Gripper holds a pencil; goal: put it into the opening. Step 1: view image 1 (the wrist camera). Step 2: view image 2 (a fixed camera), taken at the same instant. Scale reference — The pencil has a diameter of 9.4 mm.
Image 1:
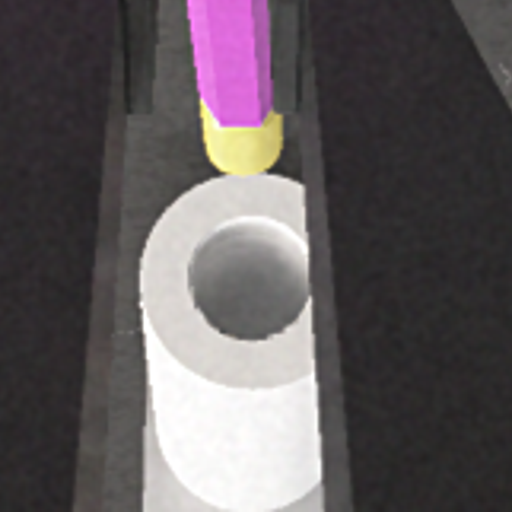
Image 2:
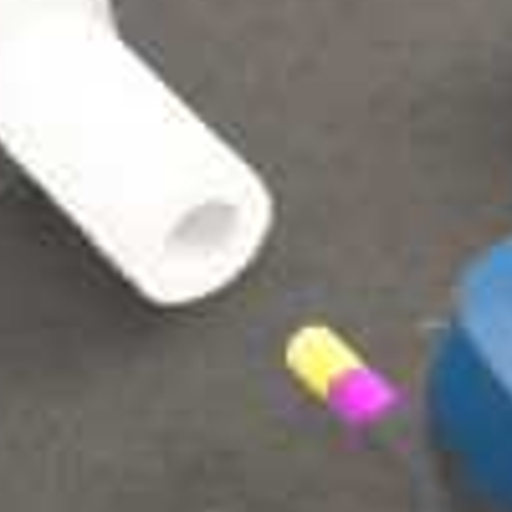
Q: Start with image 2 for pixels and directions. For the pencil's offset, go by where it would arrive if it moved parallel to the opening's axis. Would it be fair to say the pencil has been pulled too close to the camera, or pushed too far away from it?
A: pushed

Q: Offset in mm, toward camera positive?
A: -4.3 mm

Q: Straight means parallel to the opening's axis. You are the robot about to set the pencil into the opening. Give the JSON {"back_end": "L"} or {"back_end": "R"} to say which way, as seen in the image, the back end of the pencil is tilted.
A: {"back_end": "R"}
